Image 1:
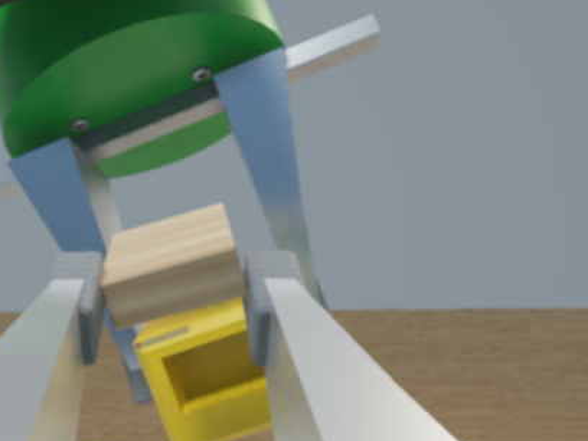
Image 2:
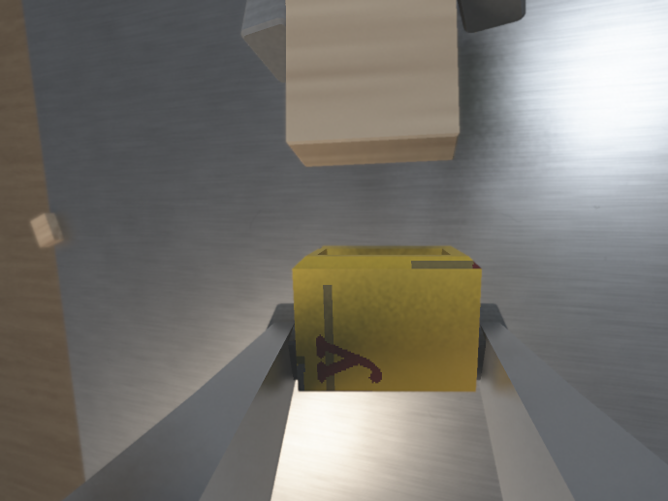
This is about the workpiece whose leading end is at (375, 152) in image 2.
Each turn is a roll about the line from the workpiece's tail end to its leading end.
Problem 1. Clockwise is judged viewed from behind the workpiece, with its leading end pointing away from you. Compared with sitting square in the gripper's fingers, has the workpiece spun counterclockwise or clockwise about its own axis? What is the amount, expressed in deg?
counterclockwise, 17°
